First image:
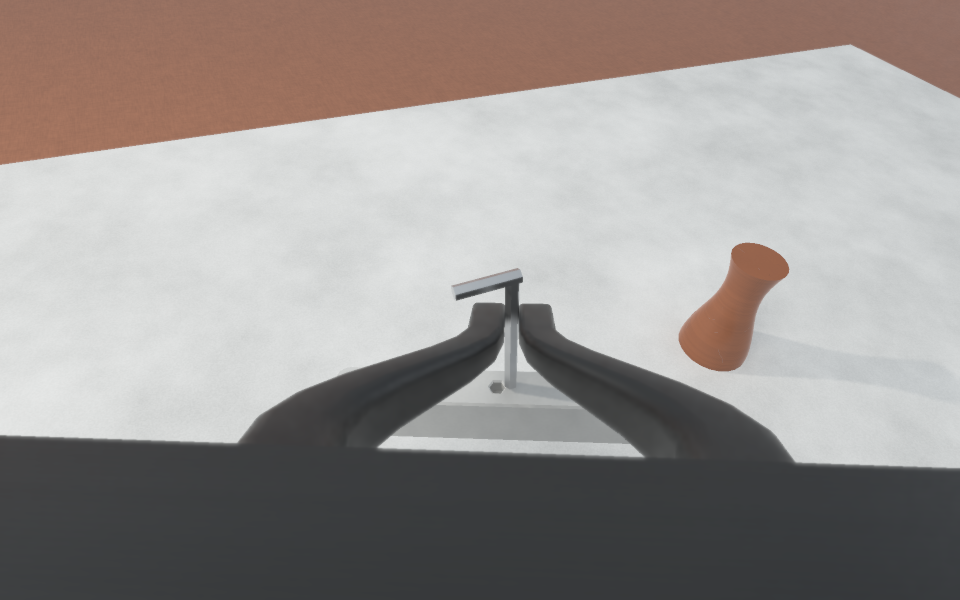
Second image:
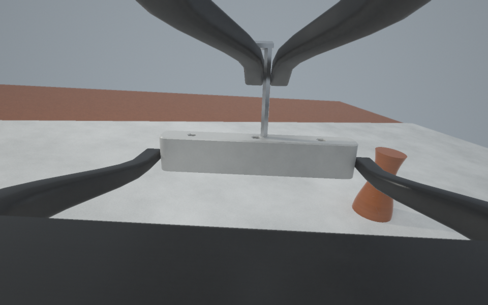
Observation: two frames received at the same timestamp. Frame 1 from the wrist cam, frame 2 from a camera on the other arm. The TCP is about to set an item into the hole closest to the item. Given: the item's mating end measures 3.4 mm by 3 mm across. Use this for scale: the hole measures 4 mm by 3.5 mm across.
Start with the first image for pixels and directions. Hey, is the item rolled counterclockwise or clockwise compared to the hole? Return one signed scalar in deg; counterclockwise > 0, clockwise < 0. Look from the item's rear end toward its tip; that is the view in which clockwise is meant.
23

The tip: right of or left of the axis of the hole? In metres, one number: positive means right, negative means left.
0.003

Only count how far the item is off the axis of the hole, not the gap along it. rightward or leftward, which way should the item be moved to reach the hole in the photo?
leftward

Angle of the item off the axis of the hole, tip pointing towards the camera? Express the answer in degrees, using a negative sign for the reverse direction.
0

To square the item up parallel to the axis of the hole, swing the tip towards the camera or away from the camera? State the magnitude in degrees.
0 degrees
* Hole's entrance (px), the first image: (497, 386)
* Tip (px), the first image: (510, 384)
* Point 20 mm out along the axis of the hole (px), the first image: (496, 335)
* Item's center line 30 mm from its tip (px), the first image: (512, 303)
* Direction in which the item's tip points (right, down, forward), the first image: [0.02, 0.71, 0.70]
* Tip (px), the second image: (264, 135)
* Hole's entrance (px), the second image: (256, 137)
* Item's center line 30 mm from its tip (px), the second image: (267, 65)
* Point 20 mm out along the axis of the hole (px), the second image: (258, 92)
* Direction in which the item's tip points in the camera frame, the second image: [-0.02, 0.94, 0.34]
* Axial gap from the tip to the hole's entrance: 0.001 m
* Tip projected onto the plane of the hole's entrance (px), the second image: (263, 137)
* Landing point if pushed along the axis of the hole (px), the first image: (510, 386)
